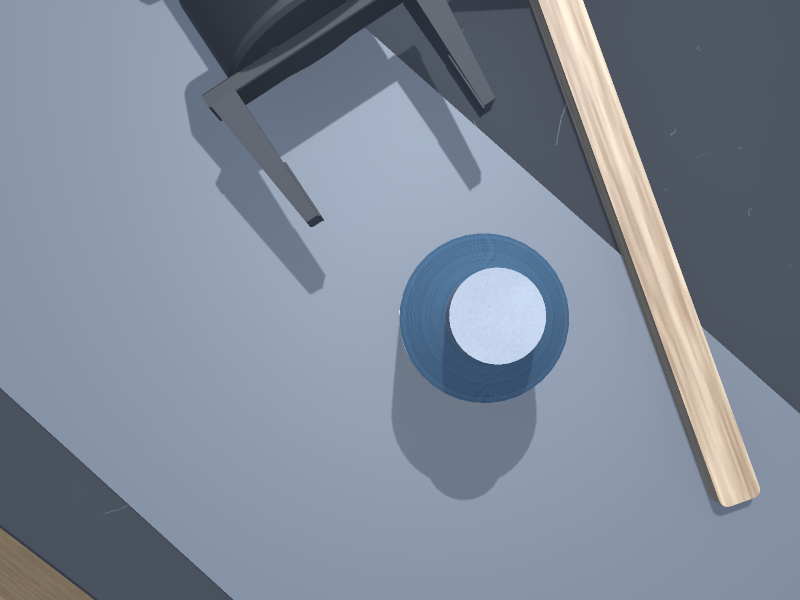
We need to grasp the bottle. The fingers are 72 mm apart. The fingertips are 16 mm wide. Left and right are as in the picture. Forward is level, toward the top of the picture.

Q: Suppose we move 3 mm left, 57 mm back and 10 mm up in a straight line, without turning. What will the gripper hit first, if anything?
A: The bottle
